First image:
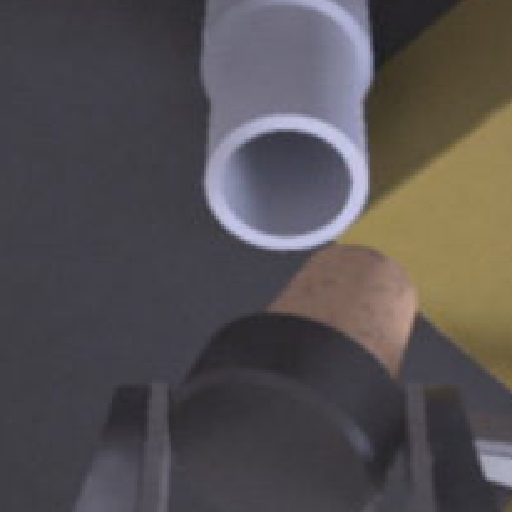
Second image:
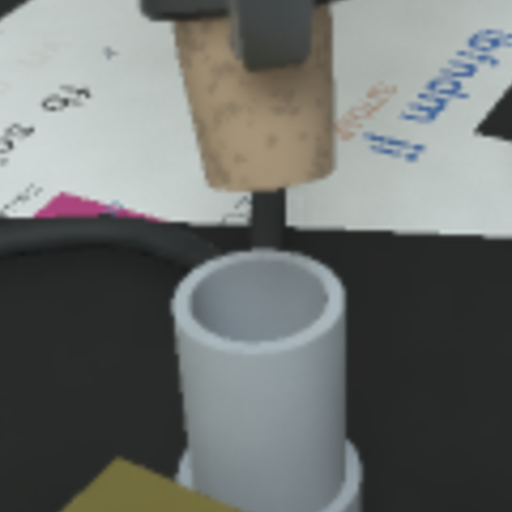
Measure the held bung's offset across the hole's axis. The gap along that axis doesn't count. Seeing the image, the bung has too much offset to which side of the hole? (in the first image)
The right

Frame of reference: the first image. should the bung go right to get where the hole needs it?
no

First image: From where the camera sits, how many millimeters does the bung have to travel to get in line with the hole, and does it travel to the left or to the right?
8.6 mm, to the left

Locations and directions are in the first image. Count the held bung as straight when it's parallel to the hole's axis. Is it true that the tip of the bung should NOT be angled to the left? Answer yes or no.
no

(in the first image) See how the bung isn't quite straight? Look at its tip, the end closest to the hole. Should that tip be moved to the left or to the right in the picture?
Left

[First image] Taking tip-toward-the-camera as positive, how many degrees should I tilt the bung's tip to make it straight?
2 degrees

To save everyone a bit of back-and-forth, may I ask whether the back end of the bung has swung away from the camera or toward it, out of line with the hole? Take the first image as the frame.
Toward
